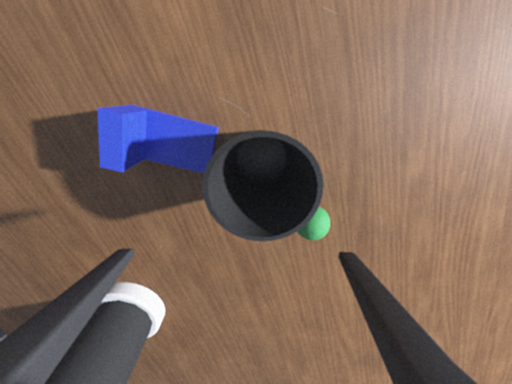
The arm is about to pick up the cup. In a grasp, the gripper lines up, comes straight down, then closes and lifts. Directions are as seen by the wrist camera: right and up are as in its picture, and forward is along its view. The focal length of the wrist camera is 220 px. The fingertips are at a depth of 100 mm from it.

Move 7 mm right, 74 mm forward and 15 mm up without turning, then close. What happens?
It slips out as the fingers close.
